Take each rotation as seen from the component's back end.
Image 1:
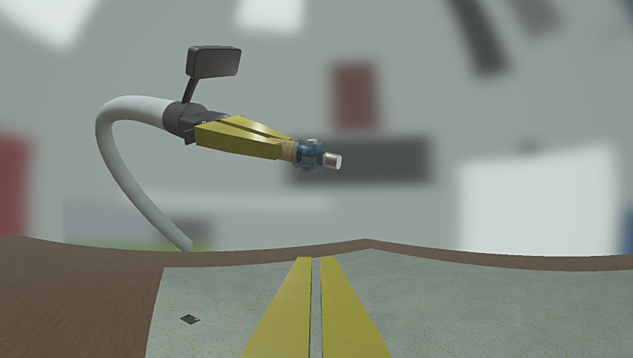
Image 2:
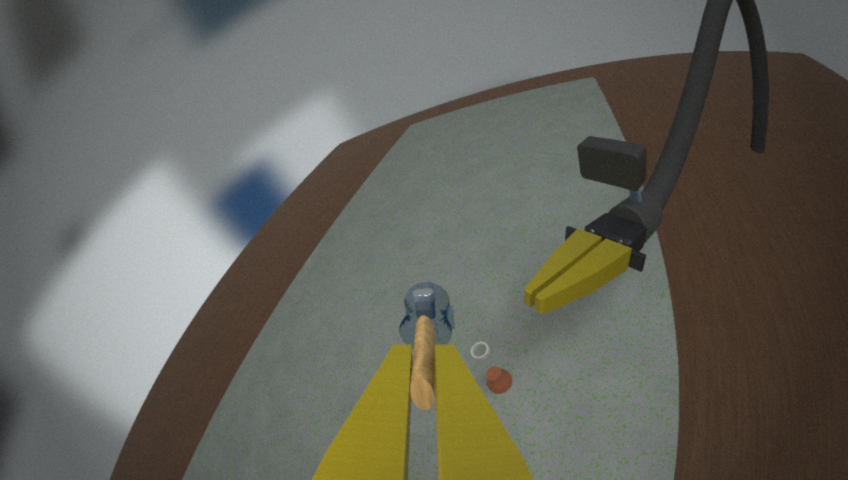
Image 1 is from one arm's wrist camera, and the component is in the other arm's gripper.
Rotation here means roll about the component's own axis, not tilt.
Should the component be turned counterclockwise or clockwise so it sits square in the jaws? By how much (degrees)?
clockwise, 7°
